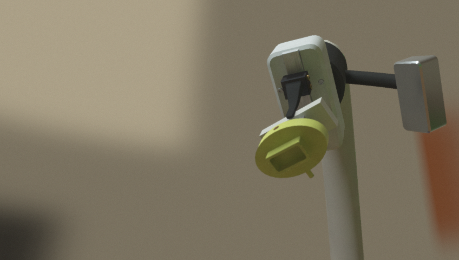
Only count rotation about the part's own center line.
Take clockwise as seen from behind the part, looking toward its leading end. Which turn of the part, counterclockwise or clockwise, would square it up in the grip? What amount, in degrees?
counterclockwise, 19 deg
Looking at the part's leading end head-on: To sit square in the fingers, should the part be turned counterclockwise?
no
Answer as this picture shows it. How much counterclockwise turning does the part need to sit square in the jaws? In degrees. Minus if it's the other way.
-19
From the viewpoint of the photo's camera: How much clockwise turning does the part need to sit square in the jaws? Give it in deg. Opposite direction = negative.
19
